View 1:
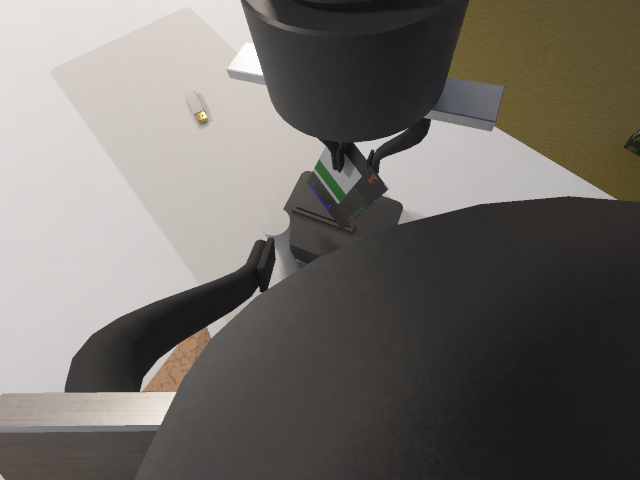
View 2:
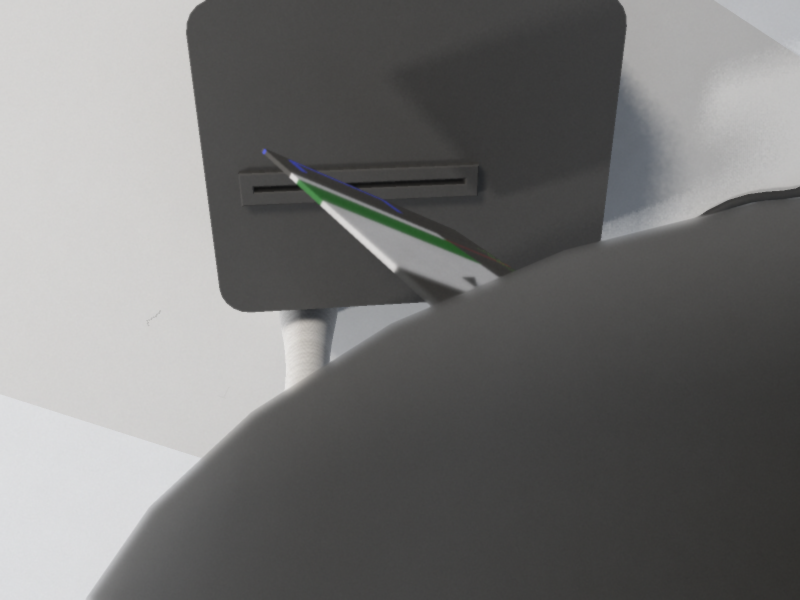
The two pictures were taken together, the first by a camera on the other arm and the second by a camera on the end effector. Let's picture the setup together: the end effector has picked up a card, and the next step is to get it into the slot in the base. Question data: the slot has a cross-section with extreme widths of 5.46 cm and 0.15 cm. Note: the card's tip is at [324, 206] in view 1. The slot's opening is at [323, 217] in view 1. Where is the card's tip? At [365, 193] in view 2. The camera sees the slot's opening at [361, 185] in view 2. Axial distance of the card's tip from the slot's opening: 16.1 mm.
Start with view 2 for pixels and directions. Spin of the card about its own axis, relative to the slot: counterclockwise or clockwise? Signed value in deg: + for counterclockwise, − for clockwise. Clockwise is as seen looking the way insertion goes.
-29
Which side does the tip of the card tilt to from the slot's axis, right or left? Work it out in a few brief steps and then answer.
Tip at [365, 193]
50 mm back along its center line: [468, 269]
If it were straight, that would be at [385, 281]
The difference has a component of 84.5 px right
At about 5.72 px/mm, that's 84.5 / 5.72 = 14.8 mm
Its tail end leans asin(14.8 / 50) = 17° that way, so its tip points left
So: left
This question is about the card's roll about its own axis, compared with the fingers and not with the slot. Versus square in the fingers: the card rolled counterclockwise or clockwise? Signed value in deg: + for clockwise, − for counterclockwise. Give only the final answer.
29
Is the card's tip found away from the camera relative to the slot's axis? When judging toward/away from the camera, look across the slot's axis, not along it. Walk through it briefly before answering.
View 2: tip at [365, 193], slot at [361, 185]
View 1: tip at [324, 206], slot at [323, 217]
Let g be the gap along the axis, d the offset away from view 2's camera, and s the offset to the right in view 2
s ≈ 0.6 mm
In view 2 it looks 2.0 mm out along the axis: 0.3 g + 0.96 d - 0.01 s = 2.0
In view 1 it looks 9.8 mm out along the axis: 0.46 g - 0.87 d - 0.17 s = 9.8
Solving: g = 16.0 mm, d = -2.9 mm
So: no
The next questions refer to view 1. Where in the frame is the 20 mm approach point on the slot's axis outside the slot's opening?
[323, 206]
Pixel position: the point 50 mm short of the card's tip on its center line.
[343, 181]
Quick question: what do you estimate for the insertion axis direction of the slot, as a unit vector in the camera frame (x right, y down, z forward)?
[0.00, 0.38, 0.92]
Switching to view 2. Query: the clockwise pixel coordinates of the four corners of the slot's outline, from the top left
[257, 187], [462, 178], [462, 184], [257, 192]
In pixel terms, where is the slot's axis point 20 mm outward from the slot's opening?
[366, 210]
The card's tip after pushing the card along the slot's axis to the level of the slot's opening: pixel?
[361, 174]
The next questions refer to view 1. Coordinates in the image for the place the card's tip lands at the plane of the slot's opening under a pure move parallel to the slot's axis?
[324, 214]
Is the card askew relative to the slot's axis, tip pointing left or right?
left
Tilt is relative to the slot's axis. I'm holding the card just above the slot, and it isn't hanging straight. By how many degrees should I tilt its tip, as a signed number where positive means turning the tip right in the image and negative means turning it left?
16°
